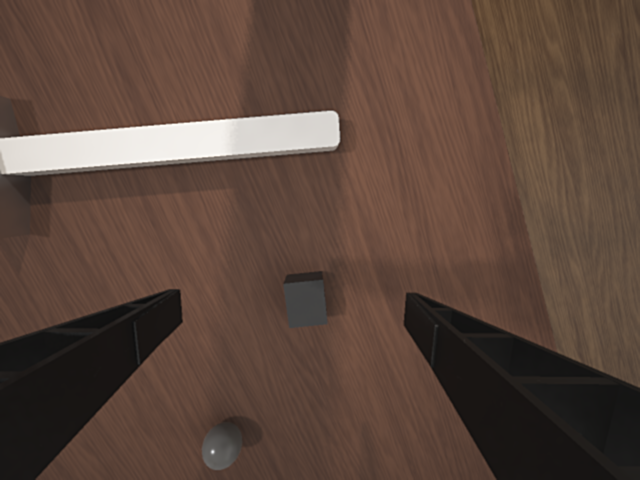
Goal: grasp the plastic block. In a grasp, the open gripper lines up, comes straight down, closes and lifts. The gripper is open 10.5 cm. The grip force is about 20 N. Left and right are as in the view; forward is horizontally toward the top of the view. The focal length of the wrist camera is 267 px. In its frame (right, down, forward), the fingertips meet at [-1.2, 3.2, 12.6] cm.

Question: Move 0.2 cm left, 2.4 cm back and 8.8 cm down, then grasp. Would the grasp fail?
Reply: No

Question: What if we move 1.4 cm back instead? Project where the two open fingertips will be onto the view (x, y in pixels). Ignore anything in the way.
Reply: [184, 334] and [402, 337]

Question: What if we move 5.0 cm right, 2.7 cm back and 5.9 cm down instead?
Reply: [298, 307] and [446, 309]

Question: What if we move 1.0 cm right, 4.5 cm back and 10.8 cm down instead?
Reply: [258, 302] and [374, 304]

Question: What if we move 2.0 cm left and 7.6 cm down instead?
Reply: [205, 263] and [345, 265]
